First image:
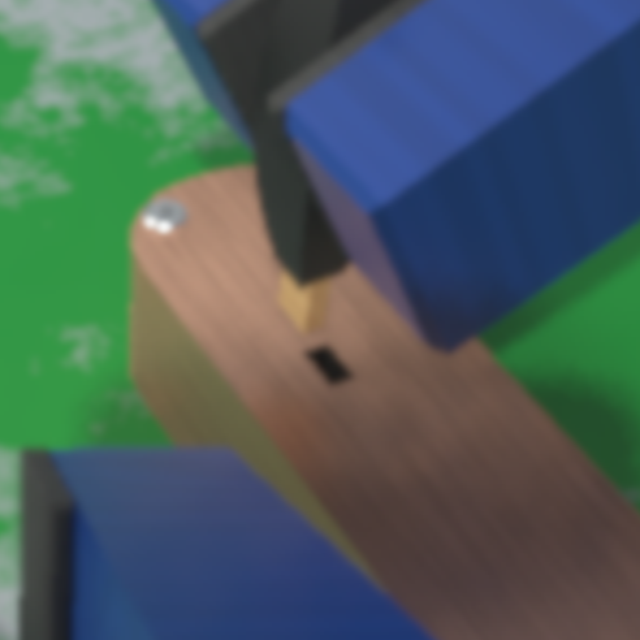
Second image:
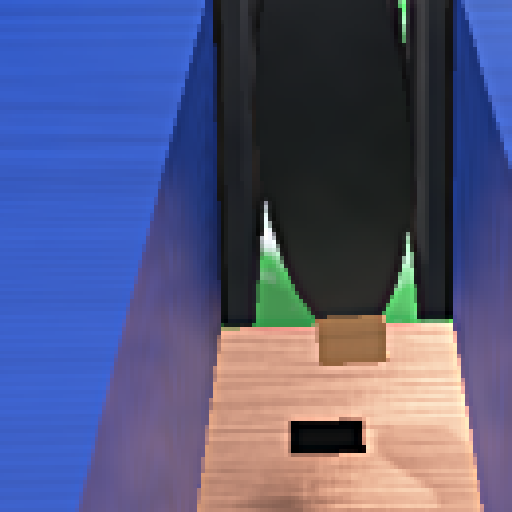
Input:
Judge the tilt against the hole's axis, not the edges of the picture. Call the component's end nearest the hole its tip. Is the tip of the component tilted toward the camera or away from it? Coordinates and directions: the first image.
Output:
away
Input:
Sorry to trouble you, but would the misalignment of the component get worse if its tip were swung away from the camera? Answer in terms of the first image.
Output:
Yes
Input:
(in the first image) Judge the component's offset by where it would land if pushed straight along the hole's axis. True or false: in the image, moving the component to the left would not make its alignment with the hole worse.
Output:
False
